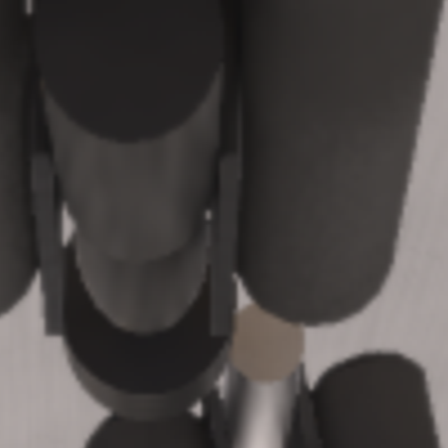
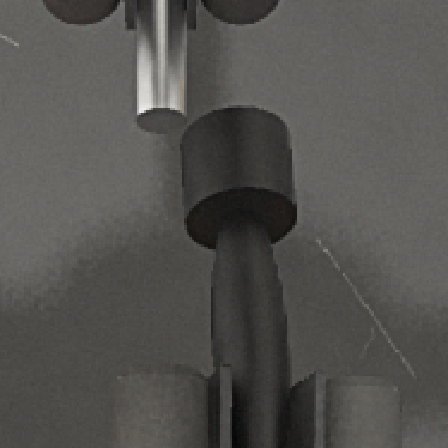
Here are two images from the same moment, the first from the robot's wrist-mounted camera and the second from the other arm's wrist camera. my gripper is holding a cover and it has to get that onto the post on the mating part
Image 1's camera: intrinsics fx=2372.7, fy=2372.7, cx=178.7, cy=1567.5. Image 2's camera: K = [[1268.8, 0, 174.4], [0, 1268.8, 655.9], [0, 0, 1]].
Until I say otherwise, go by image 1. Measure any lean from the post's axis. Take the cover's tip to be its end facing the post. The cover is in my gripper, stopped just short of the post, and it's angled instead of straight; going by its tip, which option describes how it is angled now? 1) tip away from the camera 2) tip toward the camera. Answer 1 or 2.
1
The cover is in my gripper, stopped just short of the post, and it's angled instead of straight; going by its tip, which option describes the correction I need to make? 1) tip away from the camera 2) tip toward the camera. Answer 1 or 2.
2
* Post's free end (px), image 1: [266, 341]
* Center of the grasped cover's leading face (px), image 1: [147, 327]
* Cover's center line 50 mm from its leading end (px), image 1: [133, 100]
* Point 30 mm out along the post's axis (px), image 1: [293, 133]
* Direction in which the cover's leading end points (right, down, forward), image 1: [0.00, -0.28, 0.96]
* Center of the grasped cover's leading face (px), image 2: [235, 140]
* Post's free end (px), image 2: [161, 121]
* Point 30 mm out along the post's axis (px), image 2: [162, 401]
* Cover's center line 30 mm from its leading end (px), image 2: [255, 399]
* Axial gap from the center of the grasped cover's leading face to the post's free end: 1.1 mm
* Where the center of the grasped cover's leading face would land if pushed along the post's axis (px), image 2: [234, 131]
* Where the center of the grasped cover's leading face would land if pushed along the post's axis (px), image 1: [147, 333]
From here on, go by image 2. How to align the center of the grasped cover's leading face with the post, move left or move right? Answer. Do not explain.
Left
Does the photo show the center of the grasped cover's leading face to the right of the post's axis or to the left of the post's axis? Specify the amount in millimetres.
Right, 7.7 mm
